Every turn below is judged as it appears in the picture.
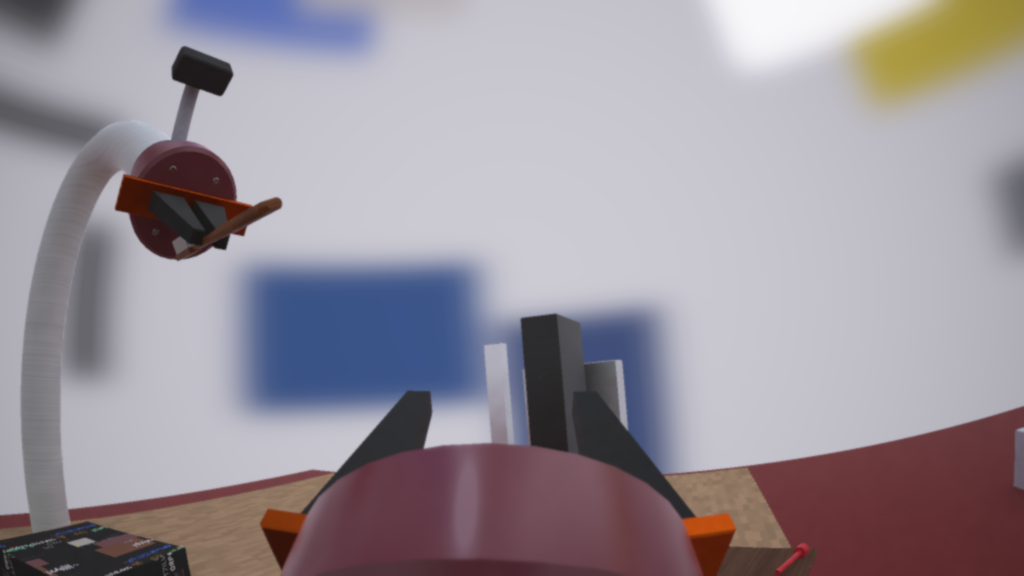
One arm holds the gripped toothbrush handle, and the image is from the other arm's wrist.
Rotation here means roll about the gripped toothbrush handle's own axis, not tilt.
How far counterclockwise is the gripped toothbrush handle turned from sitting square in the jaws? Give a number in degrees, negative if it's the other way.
29
